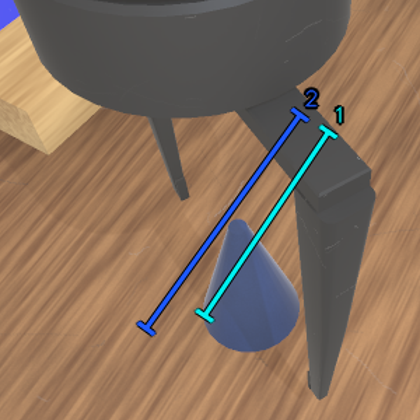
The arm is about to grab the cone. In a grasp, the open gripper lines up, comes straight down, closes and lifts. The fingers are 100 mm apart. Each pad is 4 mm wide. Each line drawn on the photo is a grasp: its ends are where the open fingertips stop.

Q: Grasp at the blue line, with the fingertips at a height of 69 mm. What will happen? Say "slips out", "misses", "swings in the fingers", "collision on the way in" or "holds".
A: misses
